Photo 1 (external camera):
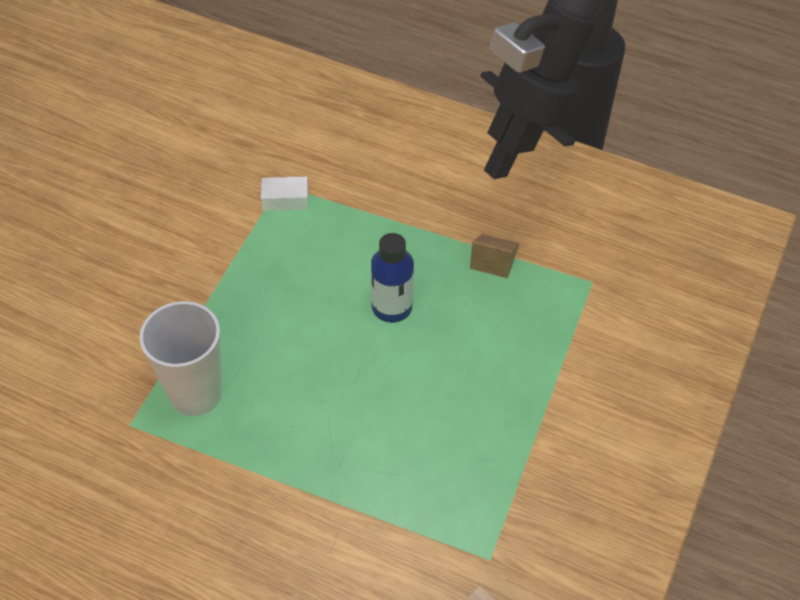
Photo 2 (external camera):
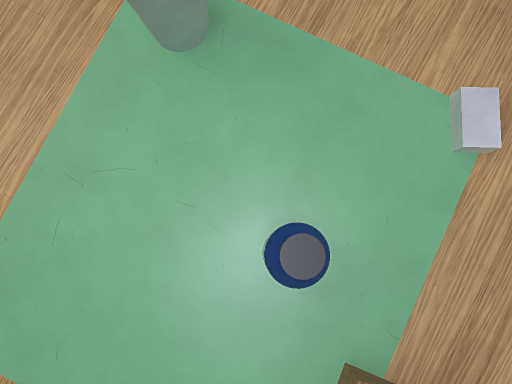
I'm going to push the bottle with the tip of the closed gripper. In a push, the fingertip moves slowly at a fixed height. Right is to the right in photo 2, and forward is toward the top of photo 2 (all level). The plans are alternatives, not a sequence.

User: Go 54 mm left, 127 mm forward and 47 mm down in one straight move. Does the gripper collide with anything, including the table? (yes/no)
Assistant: yes

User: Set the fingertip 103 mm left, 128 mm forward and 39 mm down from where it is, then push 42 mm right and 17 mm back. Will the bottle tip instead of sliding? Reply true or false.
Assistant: true

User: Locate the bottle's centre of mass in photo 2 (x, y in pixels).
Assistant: (293, 254)

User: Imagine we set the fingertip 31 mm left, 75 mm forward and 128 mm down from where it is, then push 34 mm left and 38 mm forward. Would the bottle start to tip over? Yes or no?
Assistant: No

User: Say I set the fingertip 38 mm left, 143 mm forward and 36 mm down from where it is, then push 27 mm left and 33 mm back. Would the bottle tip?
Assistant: Yes.
